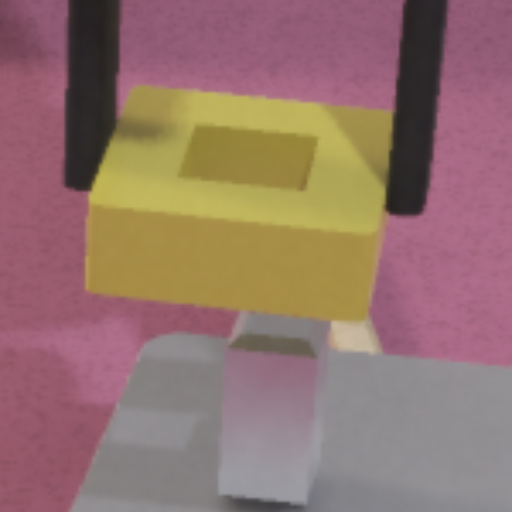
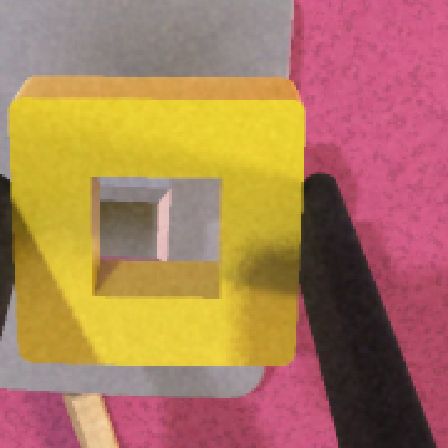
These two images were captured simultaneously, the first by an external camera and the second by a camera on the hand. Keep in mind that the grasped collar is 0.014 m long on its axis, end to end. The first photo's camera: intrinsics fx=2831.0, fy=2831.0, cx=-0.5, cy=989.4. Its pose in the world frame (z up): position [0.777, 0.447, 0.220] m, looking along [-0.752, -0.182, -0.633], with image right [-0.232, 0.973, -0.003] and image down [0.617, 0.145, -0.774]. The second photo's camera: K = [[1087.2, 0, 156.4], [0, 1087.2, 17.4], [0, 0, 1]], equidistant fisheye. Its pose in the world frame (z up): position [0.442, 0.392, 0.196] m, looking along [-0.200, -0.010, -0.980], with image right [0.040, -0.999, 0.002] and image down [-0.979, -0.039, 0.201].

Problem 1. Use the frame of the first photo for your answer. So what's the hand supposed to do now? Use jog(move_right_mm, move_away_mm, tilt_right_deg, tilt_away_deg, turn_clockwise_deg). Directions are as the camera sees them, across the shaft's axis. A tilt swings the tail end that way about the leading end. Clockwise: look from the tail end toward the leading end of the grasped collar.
jog(6.5, 10.6, -2, 2, 2)
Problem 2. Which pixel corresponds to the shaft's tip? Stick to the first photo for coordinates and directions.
(279, 321)
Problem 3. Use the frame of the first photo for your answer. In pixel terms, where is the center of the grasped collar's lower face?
(241, 244)
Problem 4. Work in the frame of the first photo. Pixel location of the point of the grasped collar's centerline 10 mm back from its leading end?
(247, 182)
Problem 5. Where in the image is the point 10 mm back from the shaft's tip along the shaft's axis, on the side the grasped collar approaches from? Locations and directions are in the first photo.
(283, 261)
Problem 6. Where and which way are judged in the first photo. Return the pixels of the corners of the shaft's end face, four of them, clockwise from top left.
(252, 303), (317, 309), (307, 339), (241, 332)
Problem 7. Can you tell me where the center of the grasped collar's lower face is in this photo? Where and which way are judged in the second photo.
(158, 206)
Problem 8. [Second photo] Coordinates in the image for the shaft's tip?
(127, 229)
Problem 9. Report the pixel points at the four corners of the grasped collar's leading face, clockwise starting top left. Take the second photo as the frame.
(22, 75), (296, 77), (286, 325), (31, 322)
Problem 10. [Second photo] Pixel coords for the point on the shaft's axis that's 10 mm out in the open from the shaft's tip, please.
(125, 252)
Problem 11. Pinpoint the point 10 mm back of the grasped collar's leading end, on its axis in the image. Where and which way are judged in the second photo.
(157, 228)
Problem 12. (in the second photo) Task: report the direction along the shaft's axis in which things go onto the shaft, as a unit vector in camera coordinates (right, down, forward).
[0.00, -0.20, 0.98]
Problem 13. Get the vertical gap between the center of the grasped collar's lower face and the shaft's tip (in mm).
17.3
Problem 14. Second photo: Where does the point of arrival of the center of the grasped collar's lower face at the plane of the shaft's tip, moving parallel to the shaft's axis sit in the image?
(158, 169)
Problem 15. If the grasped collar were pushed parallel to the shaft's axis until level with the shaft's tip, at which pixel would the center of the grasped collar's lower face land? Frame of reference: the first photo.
(236, 350)
